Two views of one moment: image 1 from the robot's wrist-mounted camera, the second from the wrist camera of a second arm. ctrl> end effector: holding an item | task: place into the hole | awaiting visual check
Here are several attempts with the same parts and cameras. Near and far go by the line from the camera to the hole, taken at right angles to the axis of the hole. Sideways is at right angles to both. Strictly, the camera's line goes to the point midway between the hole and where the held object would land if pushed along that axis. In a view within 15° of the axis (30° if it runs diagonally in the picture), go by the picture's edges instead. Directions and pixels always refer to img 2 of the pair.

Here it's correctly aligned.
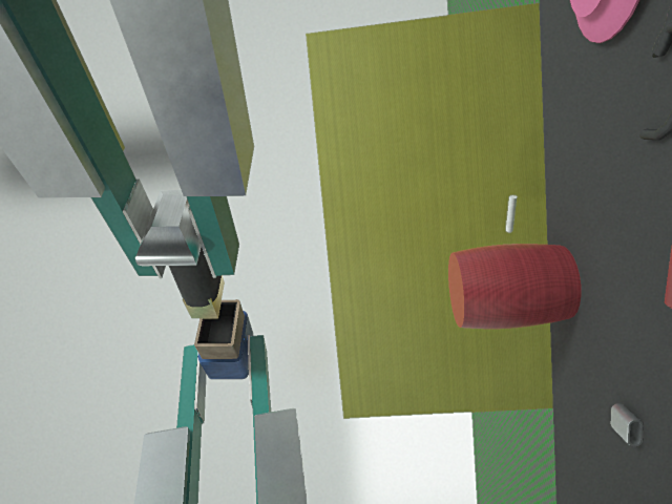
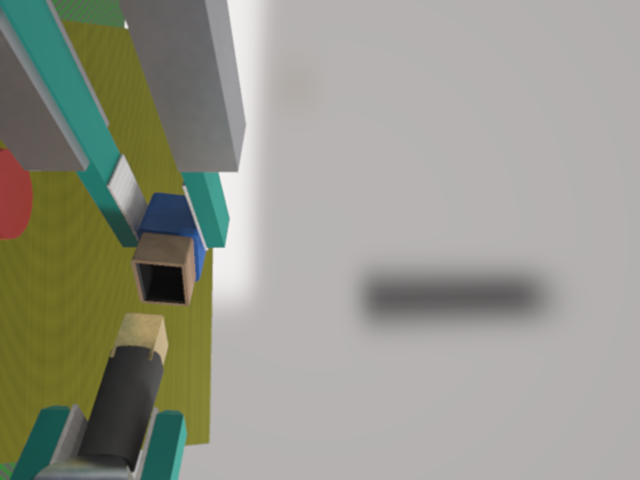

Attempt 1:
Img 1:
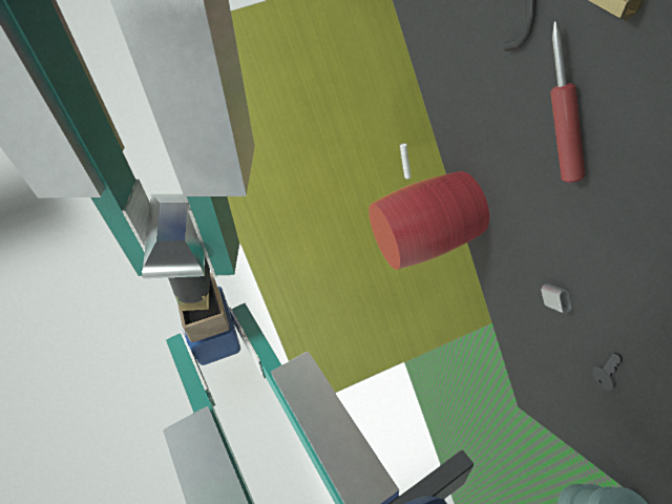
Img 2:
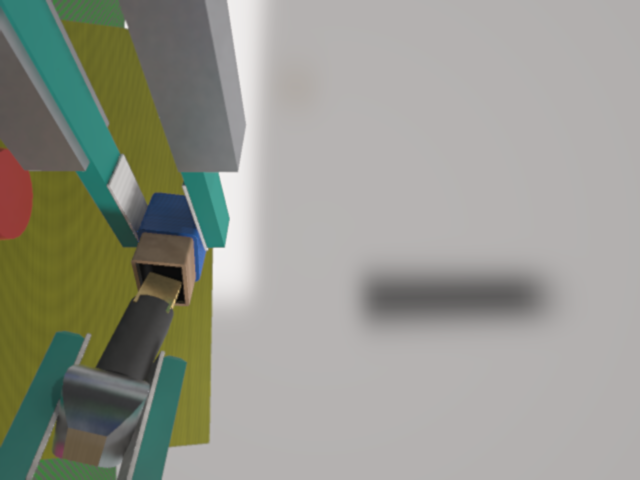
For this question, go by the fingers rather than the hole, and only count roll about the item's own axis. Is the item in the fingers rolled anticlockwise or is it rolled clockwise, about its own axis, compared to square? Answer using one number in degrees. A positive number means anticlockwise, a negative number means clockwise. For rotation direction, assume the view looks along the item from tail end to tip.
+6.1
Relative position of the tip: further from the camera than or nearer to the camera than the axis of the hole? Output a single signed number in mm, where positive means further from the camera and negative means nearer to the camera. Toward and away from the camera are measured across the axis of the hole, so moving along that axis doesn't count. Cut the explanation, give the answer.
+2.4

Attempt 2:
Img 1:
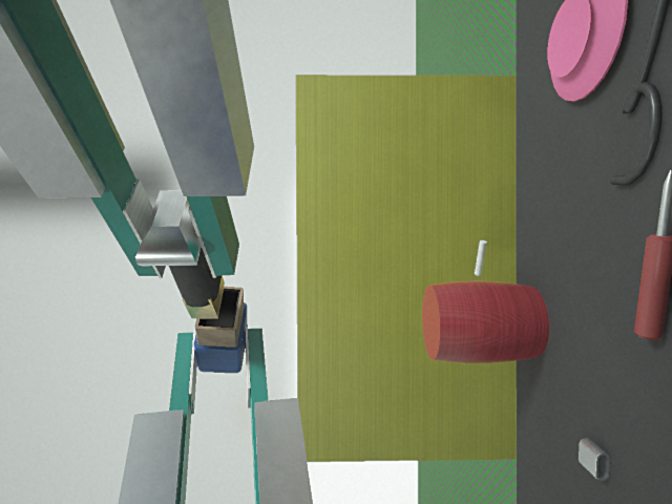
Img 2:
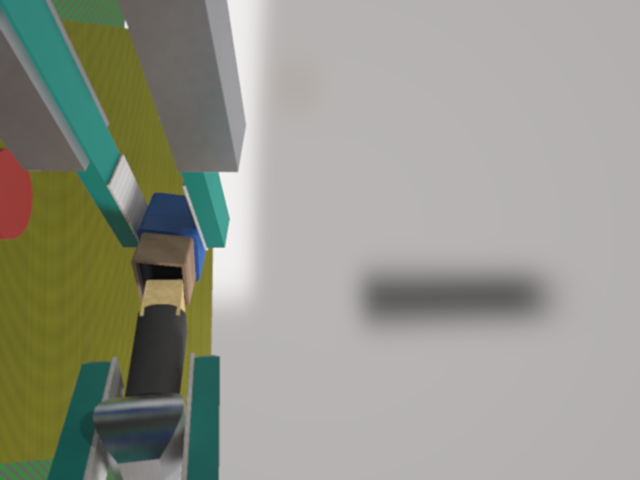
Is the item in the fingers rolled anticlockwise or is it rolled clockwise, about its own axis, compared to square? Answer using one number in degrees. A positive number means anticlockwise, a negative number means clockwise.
0.0
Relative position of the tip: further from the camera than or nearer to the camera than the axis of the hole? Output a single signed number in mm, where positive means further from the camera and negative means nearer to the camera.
-3.8
